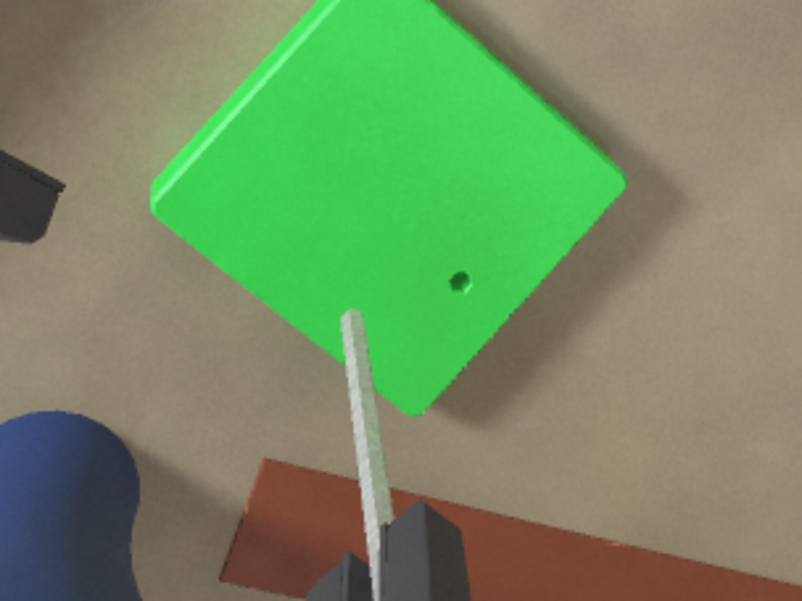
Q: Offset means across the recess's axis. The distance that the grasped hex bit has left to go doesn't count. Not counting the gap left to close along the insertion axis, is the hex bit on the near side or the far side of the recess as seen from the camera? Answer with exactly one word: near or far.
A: near
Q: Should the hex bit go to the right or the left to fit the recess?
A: It should go to the right.
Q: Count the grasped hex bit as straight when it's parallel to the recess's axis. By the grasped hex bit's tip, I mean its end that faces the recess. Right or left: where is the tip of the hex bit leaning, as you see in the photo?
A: right
